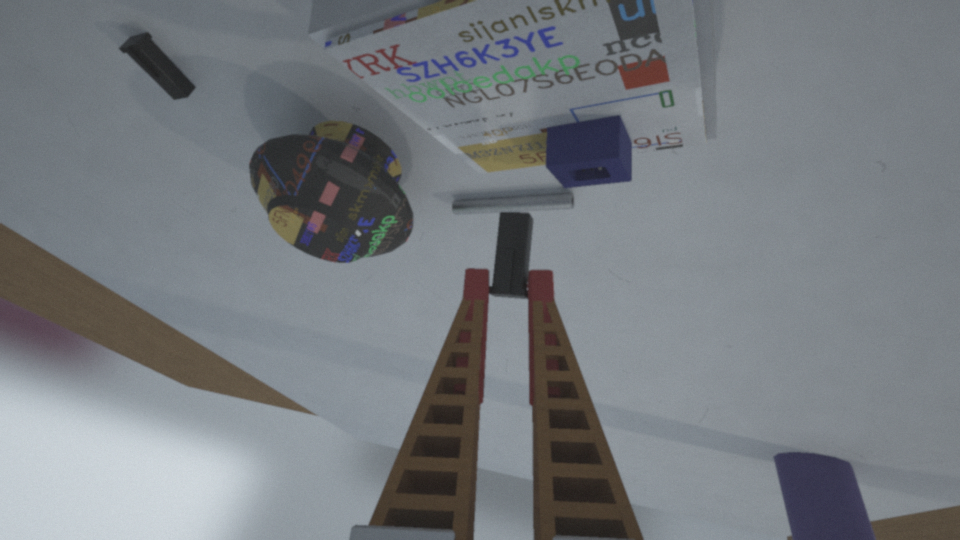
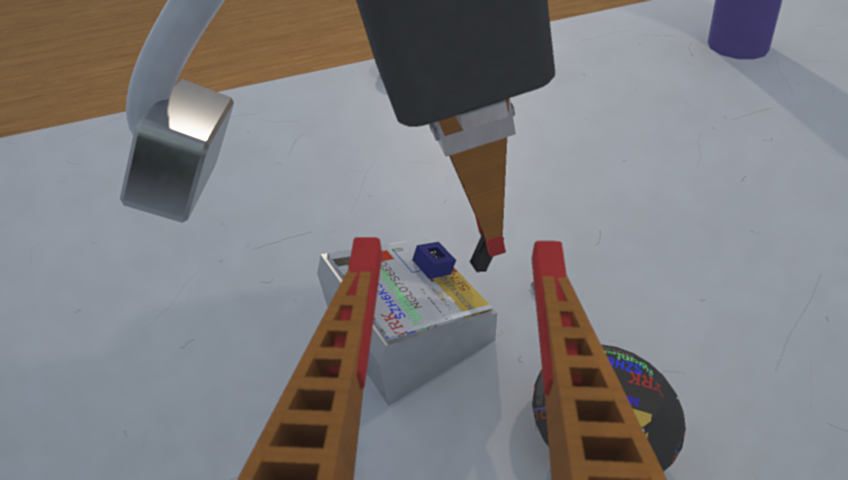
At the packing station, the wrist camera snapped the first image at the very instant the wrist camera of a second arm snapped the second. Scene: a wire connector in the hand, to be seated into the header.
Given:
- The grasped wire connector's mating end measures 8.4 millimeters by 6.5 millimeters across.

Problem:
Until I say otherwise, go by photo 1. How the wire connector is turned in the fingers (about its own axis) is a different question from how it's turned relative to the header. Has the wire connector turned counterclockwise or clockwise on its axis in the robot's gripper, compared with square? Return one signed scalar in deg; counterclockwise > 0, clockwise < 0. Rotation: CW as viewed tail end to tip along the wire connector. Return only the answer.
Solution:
14

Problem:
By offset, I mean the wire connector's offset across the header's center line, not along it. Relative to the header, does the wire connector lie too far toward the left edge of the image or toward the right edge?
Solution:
It lies too far toward the left edge.

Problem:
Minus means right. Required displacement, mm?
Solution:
-18 mm

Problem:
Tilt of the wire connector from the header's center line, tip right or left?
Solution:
right

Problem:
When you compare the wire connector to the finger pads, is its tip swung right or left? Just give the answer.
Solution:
right

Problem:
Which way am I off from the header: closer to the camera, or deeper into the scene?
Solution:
Deeper into the scene.

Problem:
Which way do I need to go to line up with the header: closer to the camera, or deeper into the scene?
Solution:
Closer to the camera.

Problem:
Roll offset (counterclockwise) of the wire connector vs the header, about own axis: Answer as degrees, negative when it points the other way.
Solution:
-10
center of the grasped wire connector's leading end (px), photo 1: [516, 215]
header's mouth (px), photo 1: [589, 174]
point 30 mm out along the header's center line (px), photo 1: [585, 297]
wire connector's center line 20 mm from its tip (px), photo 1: [509, 286]
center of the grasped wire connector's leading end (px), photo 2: [477, 267]
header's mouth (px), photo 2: [436, 252]
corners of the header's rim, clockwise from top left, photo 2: [426, 248], [437, 246], [446, 256], [436, 258]
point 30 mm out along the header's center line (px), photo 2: [453, 205]
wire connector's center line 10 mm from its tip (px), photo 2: [484, 252]
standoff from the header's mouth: 6 mm
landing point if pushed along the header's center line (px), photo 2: [473, 275]
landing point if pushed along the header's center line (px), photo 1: [518, 195]

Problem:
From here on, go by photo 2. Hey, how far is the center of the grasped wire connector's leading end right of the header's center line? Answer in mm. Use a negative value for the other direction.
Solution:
23

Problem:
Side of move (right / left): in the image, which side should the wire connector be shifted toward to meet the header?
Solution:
Left
